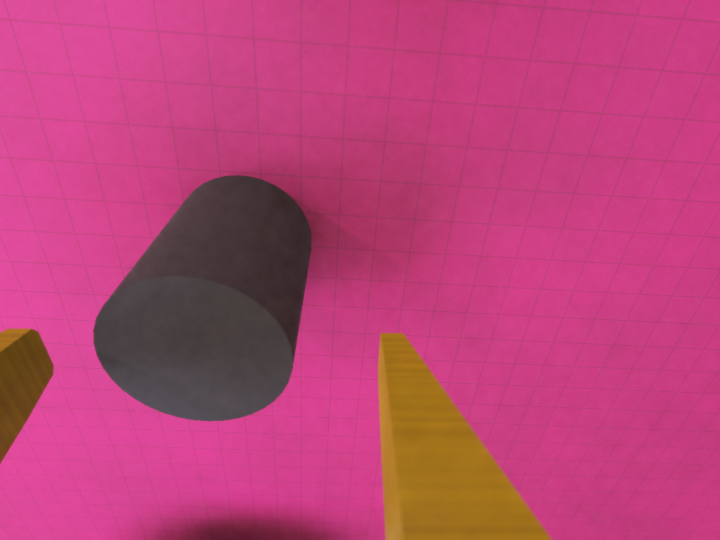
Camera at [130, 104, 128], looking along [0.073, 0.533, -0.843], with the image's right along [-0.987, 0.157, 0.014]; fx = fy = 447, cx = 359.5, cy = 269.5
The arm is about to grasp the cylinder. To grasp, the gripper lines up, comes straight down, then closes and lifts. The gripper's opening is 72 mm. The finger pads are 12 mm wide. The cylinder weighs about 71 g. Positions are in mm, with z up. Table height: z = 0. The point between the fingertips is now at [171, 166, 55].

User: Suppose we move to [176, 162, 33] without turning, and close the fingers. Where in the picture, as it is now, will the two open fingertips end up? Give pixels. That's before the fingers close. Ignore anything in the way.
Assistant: [71, 283] and [355, 287]

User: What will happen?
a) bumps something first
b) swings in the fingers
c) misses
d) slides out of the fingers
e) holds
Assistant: e

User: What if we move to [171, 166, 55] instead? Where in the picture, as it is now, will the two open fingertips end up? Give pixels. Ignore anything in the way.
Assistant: [44, 349] and [378, 353]

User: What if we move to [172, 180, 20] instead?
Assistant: [137, 303] and [378, 306]

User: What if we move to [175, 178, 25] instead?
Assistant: [117, 308] and [367, 311]

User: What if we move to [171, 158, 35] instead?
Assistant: [77, 268] and [370, 272]
